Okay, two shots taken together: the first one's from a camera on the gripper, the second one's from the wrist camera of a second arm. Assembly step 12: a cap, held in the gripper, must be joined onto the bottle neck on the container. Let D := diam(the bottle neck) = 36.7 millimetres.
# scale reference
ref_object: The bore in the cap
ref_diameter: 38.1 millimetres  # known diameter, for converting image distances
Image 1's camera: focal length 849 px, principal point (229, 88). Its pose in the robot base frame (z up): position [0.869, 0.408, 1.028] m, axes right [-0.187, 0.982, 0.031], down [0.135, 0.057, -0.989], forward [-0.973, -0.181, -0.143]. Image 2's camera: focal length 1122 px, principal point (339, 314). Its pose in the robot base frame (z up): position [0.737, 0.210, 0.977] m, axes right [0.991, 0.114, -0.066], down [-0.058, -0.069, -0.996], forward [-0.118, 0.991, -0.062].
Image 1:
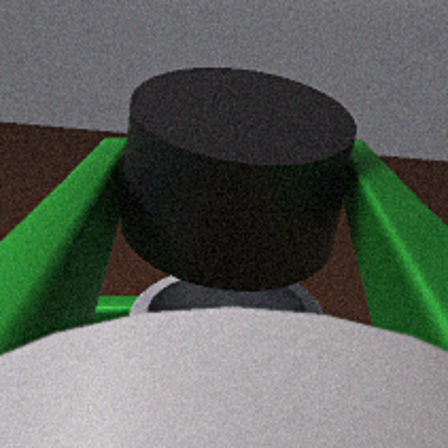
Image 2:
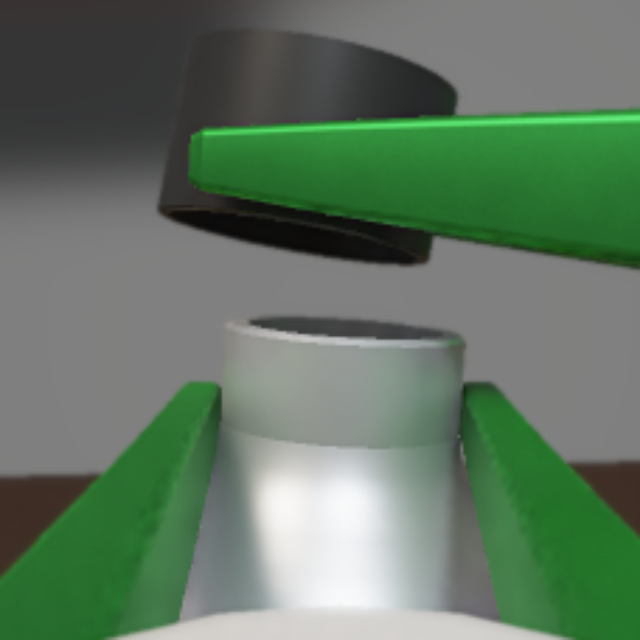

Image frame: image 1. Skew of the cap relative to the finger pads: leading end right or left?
Left
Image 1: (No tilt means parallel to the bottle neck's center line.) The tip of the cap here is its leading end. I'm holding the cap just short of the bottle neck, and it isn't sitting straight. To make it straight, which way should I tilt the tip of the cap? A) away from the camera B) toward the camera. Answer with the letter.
B
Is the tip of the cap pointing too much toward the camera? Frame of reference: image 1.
No
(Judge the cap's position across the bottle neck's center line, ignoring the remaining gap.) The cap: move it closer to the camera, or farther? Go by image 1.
Closer
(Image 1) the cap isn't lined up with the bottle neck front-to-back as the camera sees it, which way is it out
back, away from the camera
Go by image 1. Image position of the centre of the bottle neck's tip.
(226, 309)
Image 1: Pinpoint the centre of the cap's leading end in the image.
(226, 227)
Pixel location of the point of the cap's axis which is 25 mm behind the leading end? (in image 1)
(243, 111)
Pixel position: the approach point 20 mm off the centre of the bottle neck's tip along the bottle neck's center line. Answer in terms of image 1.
(226, 212)
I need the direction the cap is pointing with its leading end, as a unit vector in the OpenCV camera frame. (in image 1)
[-0.12, 0.91, 0.38]
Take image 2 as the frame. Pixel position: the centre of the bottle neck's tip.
(345, 327)
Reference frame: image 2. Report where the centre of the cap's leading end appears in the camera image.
(293, 238)
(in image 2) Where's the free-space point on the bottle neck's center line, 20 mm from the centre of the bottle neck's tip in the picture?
(354, 196)
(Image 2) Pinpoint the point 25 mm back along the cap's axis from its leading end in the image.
(322, 78)
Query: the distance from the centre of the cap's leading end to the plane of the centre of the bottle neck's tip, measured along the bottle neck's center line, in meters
0.0131 m
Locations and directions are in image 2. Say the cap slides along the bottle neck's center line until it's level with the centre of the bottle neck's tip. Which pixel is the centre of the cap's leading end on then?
(288, 324)
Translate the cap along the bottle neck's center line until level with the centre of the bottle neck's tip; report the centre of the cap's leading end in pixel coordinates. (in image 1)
(226, 287)
